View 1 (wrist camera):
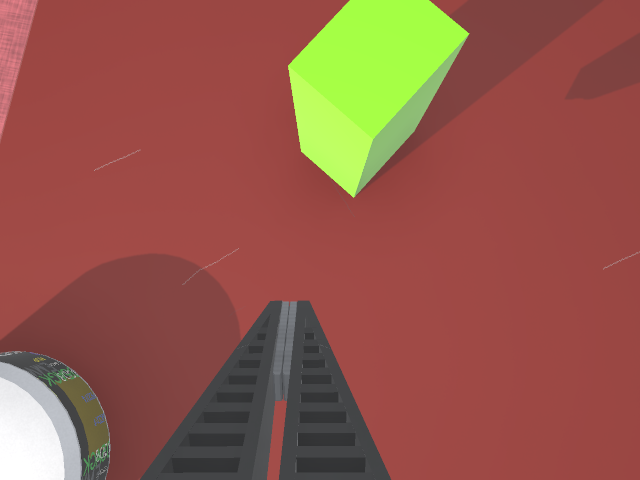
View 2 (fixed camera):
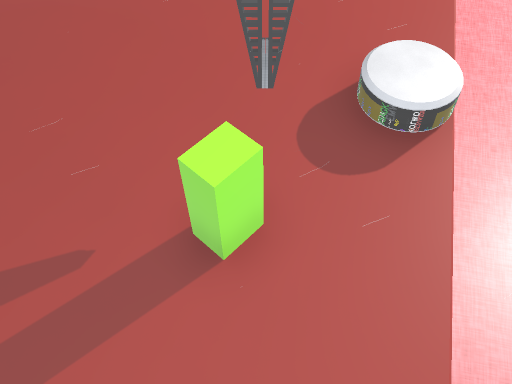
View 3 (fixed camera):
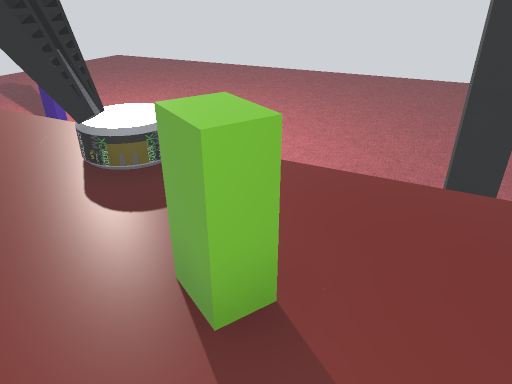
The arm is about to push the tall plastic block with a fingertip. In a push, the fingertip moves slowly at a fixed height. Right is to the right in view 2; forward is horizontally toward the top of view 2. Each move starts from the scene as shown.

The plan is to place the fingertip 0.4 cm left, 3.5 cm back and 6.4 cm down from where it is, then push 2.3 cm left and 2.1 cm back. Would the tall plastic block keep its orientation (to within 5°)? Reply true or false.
false

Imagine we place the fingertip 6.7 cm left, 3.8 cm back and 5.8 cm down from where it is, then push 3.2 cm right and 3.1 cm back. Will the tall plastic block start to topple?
No.

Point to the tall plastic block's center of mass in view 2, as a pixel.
(224, 194)
